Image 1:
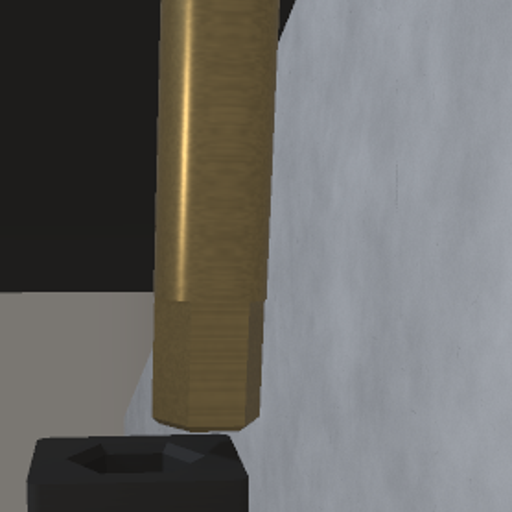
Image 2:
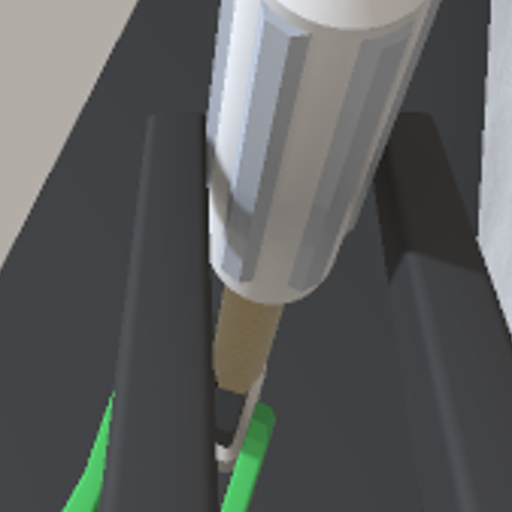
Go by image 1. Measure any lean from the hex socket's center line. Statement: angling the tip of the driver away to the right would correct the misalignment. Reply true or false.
true

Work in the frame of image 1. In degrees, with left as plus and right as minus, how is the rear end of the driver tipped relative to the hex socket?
-2°

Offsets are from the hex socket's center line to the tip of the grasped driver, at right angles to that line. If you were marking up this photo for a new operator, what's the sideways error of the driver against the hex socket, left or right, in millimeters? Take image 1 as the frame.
Right, 5.6 mm

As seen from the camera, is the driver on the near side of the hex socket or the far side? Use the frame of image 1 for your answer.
far

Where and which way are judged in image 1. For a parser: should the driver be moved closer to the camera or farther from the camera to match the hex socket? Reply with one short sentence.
It should be moved closer to the camera.
